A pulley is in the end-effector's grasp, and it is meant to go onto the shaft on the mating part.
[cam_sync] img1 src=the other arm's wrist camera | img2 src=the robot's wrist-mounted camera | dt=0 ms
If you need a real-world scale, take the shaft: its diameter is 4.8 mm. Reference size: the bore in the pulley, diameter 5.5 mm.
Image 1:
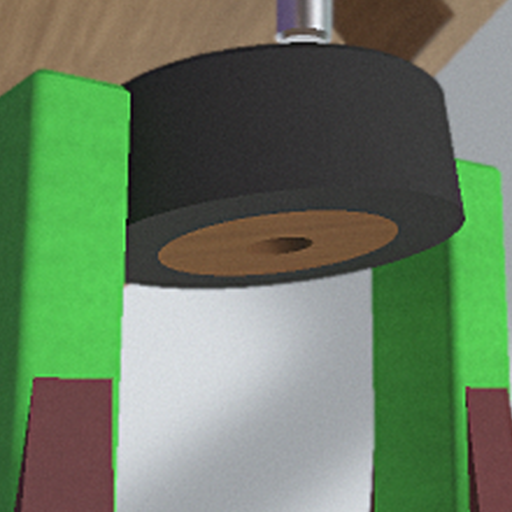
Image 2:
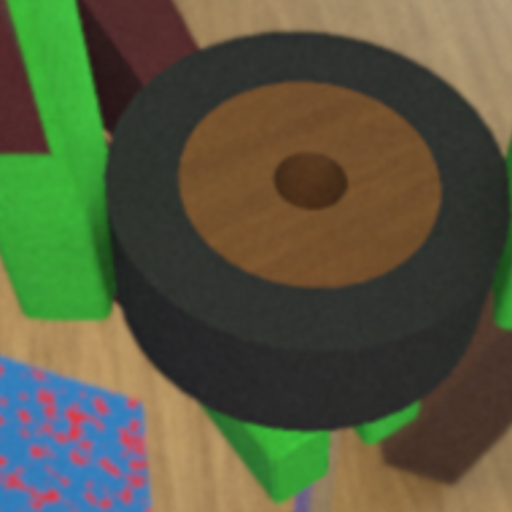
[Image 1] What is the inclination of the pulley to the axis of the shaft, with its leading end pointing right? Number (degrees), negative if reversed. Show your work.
Leading end at (264, 119)
10 mm back along its center line: (277, 233)
If it were straight, that would be at (263, 235)
The difference has a component of 14.1 px right
At about 12.24 px/mm, that's 14.1 / 12.24 = 1.2 mm
Its tail end leans asin(1.2 / 10) = 7° that way, so its leading end points left
=> -7
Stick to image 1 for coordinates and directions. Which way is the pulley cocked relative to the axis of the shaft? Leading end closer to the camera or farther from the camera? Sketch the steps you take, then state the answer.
If it were straight, the pulley would be seen about 73° from end-on
It's seen about 69° from end-on
Its tail end leans 73 - 69 = 4° closer to the camera, so its leading end points farther from the camera
=> Farther
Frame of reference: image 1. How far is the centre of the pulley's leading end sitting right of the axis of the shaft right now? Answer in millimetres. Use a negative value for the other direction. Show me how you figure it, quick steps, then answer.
Leading end at (264, 119), shaft at (303, 43)
Gap along the axis ≈ 6.7 mm
Pushed straight on, it lands at (265, 43)
Its miss has a component of 38.6 px left
Scale that way ≈ 11.7 px/mm
Offset = 38.6 / 11.7 = 3.3 mm
=> -3.3
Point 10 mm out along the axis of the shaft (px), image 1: (303, 156)
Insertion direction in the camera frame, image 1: [-0.01, -0.98, 0.20]
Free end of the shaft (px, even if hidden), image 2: (327, 303)
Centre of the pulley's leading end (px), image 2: (299, 280)
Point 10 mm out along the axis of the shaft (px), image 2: (333, 235)
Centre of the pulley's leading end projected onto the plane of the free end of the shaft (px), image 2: (298, 323)
